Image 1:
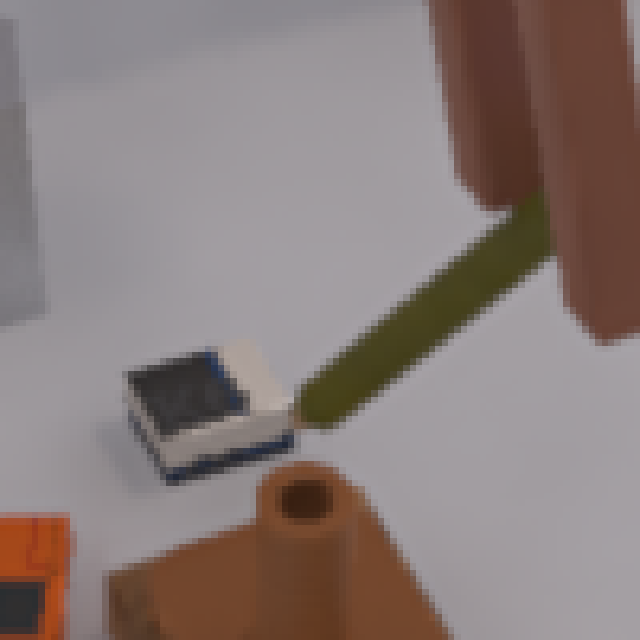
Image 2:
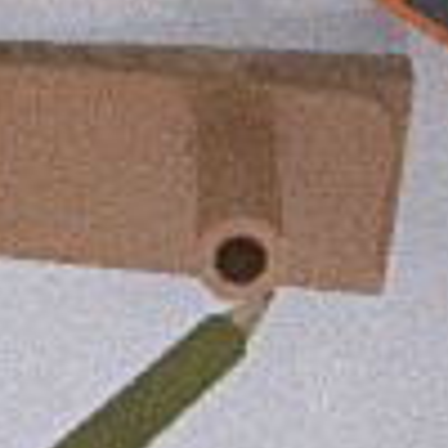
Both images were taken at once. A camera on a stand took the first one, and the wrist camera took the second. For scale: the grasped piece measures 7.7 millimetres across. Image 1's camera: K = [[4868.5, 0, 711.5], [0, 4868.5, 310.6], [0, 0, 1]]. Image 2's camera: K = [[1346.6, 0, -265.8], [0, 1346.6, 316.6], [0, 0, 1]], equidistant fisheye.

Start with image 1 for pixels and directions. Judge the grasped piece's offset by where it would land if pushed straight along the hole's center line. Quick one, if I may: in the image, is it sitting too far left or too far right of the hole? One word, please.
left
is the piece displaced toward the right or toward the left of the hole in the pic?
toward the left
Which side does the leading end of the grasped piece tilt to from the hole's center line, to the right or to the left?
Left
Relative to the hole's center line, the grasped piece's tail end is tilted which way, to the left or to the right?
Right
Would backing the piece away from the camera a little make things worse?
Yes
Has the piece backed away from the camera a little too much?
Yes
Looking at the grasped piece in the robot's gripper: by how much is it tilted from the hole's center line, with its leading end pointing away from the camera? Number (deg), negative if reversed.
26
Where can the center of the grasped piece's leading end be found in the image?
(290, 429)
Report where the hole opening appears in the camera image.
(305, 499)
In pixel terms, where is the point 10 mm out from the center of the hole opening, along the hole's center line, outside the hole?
(306, 452)
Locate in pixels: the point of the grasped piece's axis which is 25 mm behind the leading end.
(347, 383)
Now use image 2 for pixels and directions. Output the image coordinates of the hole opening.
(241, 261)
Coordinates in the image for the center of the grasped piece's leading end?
(273, 293)
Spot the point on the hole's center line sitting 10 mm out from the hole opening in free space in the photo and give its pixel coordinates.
(242, 292)
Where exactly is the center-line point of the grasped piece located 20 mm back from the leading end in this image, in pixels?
(200, 359)
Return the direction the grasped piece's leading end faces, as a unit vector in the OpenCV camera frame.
[0.74, -0.44, 0.51]
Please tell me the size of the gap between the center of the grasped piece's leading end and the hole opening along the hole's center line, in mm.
10.5
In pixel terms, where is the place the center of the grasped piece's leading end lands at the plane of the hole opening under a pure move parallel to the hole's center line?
(270, 261)
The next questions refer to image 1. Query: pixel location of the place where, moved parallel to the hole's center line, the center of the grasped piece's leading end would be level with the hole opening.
(289, 478)
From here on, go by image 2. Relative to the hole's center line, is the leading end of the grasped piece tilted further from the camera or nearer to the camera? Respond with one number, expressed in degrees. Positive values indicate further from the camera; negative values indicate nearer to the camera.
-1
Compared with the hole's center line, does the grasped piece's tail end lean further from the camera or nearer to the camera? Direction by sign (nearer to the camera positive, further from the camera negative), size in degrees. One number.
-1
